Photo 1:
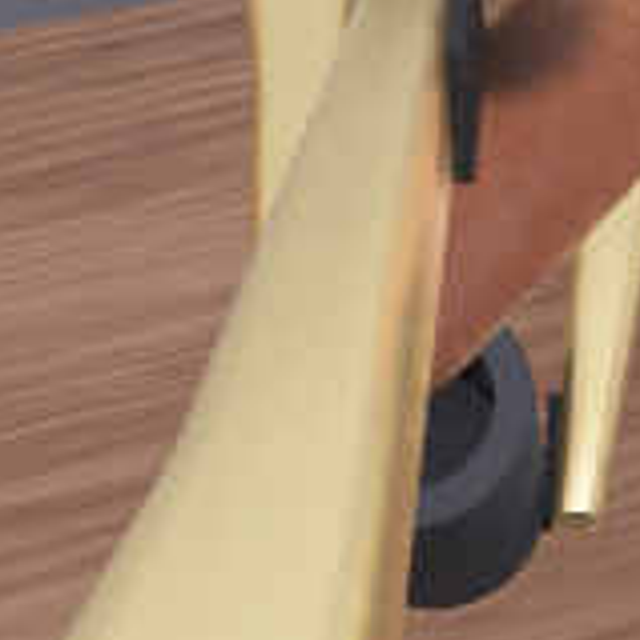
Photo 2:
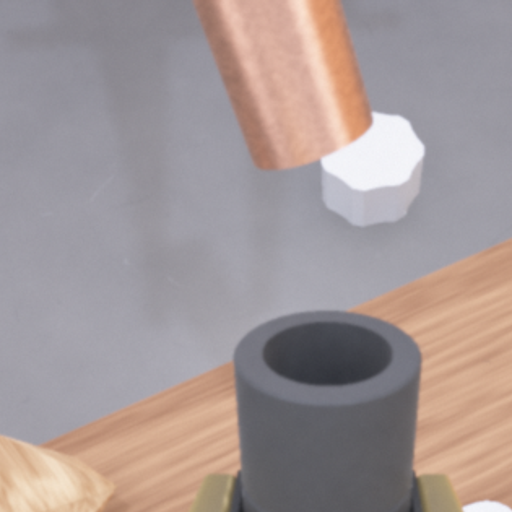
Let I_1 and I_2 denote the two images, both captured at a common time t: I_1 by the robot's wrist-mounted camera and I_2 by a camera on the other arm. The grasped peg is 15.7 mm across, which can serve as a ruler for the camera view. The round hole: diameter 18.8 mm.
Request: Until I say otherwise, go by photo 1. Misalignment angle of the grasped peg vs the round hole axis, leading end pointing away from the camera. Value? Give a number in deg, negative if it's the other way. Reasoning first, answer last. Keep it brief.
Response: Leading end at [397, 315]
50 mm back along its center line: [550, 120]
If it were straight, that would be at [330, 100]
The difference has a component of 73.0 px toward the camera
At about 12.52 px/mm, that's 73.0 / 12.52 = 5.8 mm
Its tail end leans asin(5.8 / 50) = 7° that way, so its leading end points away from the camera
Answer: 7

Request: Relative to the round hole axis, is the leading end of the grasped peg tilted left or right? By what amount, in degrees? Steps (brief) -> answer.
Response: Leading end at [397, 315]
50 mm back along its center line: [550, 120]
If it were straight, that would be at [330, 100]
The difference has a component of 203.0 px right
At about 13.76 px/mm, that's 203.0 / 13.76 = 14.8 mm
Its tail end leans asin(14.8 / 50) = 17° that way, so its leading end points left
Answer: 17 degrees left

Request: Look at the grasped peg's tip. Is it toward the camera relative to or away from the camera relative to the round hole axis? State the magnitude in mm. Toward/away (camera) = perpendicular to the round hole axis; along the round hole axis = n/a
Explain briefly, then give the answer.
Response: Photo 1: leading end at [397, 315], round hole at [405, 401]
Photo 2: leading end at [312, 140], round hole at [327, 352]
Let g be the gap along the axis, d the offset away from photo 1's camera, and s the offset to the right in photo 1
s ≈ 1.9 mm
In photo 1 it looks 7.7 mm out along the axis: 0.29 g + 0.96 d - 0.01 s = 7.7
In photo 2 it looks 25.7 mm out along the axis: 0.87 g - 0.44 d - 0.2 s = 25.7
Solving: g = 29.5 mm, d = -0.9 mm
Answer: 0.9 mm toward
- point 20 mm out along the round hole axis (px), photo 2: [328, 215]
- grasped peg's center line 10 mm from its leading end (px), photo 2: [285, 56]
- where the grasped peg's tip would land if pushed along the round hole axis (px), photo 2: [313, 352]
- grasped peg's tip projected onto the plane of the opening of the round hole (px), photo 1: [424, 402]

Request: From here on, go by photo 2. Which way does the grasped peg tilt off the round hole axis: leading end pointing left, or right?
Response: right

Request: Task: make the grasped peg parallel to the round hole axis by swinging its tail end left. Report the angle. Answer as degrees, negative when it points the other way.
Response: -18

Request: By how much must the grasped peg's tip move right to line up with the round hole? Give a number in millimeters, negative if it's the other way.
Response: 2.0

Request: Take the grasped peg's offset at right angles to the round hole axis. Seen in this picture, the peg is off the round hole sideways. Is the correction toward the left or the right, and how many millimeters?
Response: Toward the right, 2.0 mm

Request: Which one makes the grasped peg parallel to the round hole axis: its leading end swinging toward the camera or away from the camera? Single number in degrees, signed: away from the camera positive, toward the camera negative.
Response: -1
